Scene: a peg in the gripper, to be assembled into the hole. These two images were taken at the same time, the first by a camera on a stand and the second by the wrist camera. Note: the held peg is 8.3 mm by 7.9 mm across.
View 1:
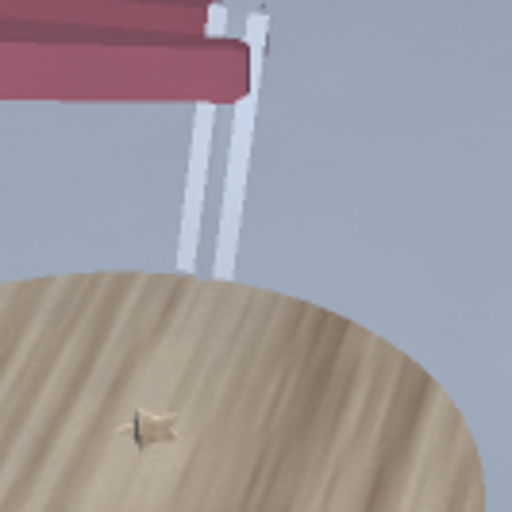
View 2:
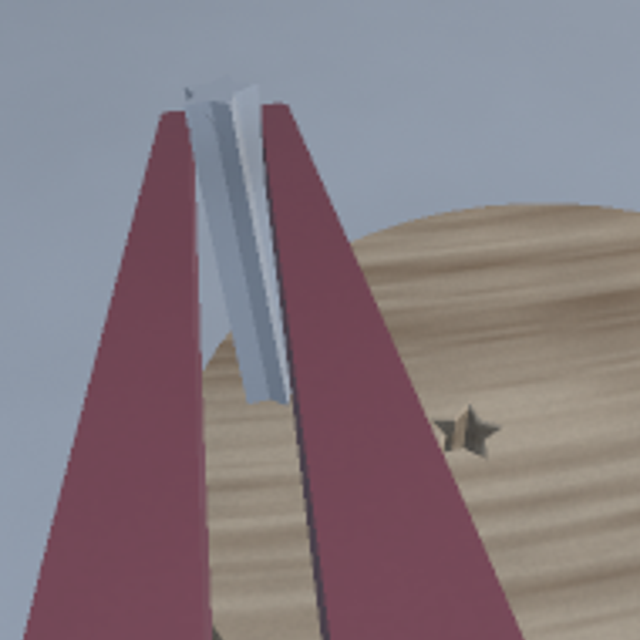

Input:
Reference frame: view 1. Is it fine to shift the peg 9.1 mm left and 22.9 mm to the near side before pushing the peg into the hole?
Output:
Not yet. Swing the peg's back end 9° left and 4° to the near side, pivoting on its bottom. Then make that move, and push it straight in.
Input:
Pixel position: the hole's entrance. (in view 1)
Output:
(149, 428)
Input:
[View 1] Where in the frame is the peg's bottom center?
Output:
(206, 269)
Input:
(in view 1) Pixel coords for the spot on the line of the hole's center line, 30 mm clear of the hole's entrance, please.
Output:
(138, 243)
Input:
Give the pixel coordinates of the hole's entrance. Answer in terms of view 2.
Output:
(465, 431)
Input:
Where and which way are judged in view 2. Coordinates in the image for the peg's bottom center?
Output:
(274, 386)
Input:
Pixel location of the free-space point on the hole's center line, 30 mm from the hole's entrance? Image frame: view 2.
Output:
(485, 261)
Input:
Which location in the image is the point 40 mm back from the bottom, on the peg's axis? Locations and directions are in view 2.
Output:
(218, 99)
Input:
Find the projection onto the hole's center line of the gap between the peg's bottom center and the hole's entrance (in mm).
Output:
10.5 mm
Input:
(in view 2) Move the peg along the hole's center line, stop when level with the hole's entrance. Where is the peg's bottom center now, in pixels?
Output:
(277, 439)
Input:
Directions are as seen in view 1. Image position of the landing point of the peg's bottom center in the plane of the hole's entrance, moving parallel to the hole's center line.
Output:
(209, 330)
